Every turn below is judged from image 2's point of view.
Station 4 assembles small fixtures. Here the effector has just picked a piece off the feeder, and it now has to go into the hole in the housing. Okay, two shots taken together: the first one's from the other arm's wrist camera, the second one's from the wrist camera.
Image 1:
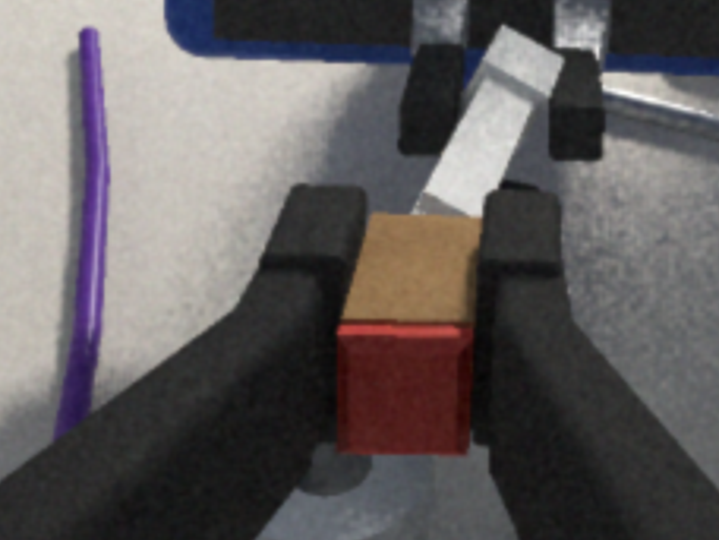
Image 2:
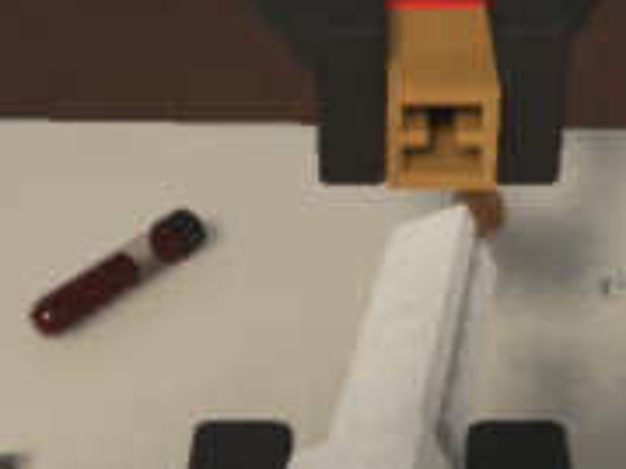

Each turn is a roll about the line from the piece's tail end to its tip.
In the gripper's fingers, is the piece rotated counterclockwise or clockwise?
counterclockwise

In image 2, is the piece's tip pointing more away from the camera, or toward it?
away

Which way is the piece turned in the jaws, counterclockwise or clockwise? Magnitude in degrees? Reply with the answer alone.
26° counterclockwise
